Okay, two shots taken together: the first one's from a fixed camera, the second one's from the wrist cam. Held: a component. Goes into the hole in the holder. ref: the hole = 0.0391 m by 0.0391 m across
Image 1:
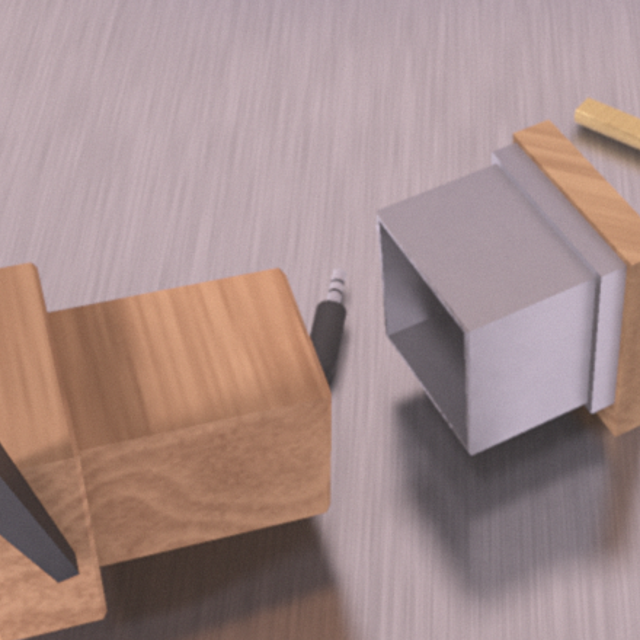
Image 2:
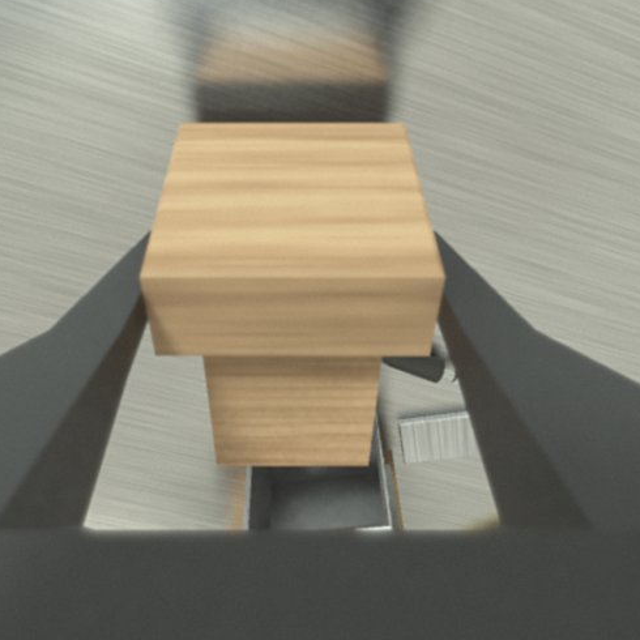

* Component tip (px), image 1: [308, 389]
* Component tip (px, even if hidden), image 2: [292, 406]

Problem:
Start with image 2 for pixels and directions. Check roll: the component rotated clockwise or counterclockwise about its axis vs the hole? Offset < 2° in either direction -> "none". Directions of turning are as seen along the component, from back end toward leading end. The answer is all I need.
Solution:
none
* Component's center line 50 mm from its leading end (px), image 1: [79, 438]
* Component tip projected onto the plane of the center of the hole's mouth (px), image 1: [426, 338]
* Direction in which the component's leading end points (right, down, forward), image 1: [0.95, -0.19, 0.26]
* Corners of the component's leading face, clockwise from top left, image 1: [285, 274], [331, 395], [330, 503], [288, 384]

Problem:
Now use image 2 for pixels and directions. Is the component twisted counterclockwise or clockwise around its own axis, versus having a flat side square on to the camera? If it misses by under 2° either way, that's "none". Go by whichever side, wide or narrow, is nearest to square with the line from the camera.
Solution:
none
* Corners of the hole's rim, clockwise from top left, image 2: [253, 427], [371, 414], [385, 523], [247, 537]
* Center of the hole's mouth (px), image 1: [423, 334]
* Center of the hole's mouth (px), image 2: [313, 471]

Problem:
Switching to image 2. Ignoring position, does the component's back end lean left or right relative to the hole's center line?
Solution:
Right

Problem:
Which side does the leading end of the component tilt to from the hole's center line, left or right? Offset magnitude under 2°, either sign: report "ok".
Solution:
Left
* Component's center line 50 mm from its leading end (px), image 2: [292, 273]
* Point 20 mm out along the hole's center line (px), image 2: [303, 428]

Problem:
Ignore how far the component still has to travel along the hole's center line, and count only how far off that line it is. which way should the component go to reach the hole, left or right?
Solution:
right
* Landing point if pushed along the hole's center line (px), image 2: [309, 471]
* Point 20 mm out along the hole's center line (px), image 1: [343, 368]

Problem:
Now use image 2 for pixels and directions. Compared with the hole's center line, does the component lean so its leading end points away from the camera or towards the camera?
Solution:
Away

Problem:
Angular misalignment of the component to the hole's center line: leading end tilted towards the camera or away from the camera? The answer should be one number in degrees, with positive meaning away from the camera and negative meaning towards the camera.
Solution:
7

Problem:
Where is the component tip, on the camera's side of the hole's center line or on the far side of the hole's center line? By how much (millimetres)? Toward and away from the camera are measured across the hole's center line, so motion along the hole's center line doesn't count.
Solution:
0 mm
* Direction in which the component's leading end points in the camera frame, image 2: [0.00, 0.77, 0.64]

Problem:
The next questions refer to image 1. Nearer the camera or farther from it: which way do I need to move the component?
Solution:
Farther from it.
